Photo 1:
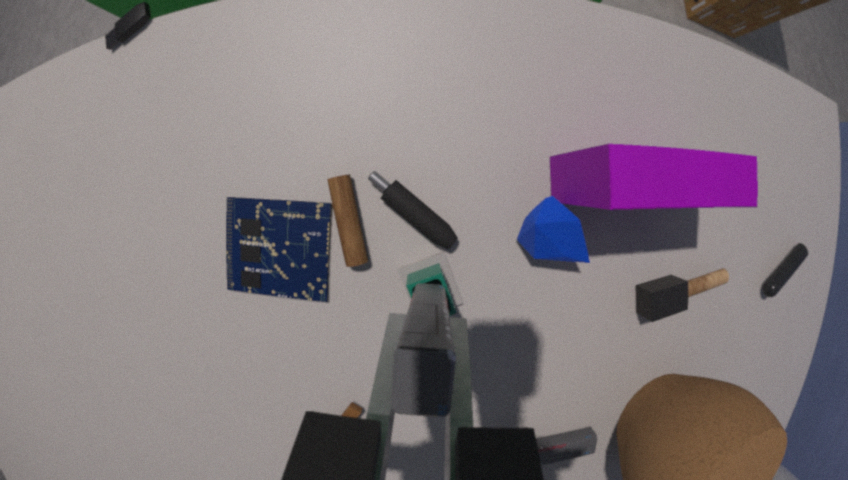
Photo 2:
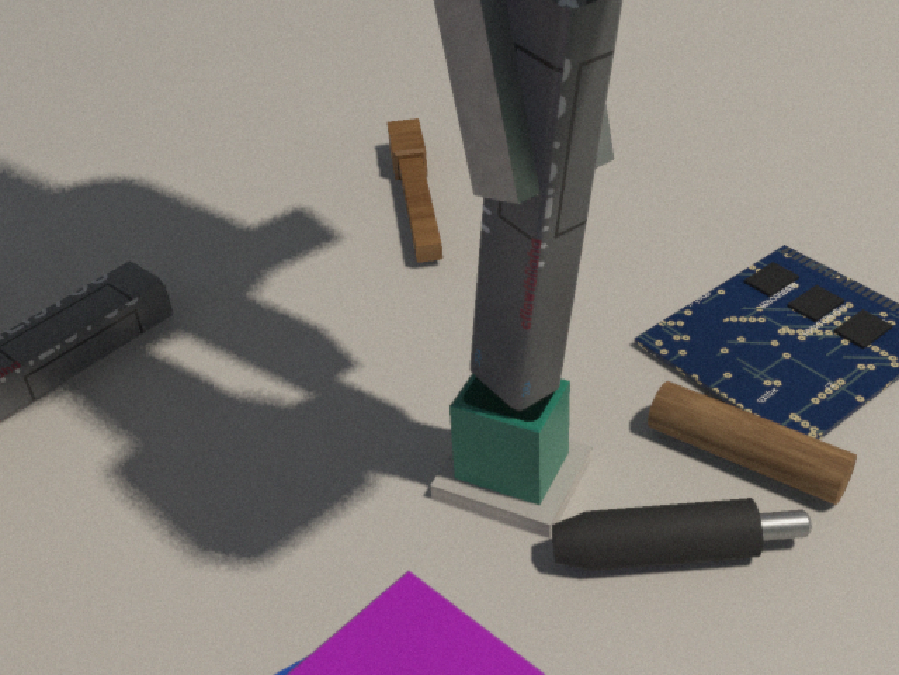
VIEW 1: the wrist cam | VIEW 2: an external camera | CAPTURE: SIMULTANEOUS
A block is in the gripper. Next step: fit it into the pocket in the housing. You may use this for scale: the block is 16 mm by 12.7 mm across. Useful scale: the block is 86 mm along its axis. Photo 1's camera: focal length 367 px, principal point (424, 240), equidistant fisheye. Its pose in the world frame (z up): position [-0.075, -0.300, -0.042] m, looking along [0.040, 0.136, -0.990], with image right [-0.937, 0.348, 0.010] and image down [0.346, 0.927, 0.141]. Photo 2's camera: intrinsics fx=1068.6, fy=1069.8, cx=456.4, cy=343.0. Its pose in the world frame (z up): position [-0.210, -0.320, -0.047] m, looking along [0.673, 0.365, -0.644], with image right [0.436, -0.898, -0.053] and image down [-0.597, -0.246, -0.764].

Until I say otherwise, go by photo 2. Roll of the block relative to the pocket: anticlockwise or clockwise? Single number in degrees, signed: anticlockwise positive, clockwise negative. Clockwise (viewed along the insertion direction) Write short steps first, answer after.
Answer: Across its tip, its midline runs from (491, 359) to (538, 399)
Matched to the pocket, that would run from (482, 367) to (546, 391)
So it's rolled about 24° clockwise
Answer: -24

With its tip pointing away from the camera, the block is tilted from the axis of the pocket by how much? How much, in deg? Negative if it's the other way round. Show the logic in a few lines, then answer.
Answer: Tip at (514, 379)
50 mm back along its center line: (539, 174)
If it were straight, that would be at (509, 166)
The difference has a component of 7.4 px nearer to the camera
At about 3.01 px/mm, that's 7.4 / 3.01 = 2.5 mm
Its back end leans asin(2.5 / 50) = 3° that way, so its tip points further from the camera
Answer: +3

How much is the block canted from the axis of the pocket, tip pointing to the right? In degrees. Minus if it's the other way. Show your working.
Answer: Tip at (514, 379)
50 mm back along its center line: (539, 174)
If it were straight, that would be at (509, 166)
The difference has a component of 29.7 px to the right
At about 5.76 px/mm, that's 29.7 / 5.76 = 5.2 mm
Its back end leans asin(5.2 / 50) = 6° that way, so its tip points to the left
Answer: -6

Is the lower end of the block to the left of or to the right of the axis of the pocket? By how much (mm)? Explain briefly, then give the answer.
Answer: Tip at (514, 379), pocket at (510, 392)
Gap along the axis ≈ 2.8 mm
Pushed straight in, it lands at (514, 389)
Its miss has a component of 4.3 px to the right
Scale that way ≈ 4.85 px/mm
Offset = 4.3 / 4.85 = 0.9 mm
Answer: Right, 0.9 mm

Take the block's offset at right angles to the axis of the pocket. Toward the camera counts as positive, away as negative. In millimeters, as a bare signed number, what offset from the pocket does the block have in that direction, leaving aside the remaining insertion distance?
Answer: -0.9

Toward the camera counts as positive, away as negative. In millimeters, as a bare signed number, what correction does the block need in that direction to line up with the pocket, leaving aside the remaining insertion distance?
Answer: 0.9

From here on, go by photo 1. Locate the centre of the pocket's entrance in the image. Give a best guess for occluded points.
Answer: (431, 300)

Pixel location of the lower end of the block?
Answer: (428, 302)

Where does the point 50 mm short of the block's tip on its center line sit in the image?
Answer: (426, 335)

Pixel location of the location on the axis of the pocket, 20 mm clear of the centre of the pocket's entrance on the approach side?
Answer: (433, 315)

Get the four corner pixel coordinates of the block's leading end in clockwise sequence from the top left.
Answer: (417, 284), (443, 286), (440, 319), (415, 317)

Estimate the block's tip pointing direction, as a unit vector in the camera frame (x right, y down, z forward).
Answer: [0.03, -0.03, 1.00]

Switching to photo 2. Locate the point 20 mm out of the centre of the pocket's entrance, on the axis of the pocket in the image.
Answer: (508, 316)

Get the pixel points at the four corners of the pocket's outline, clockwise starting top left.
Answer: (486, 361), (561, 382), (535, 424), (458, 402)

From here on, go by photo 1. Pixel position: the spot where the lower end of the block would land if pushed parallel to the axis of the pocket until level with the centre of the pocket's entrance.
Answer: (428, 300)
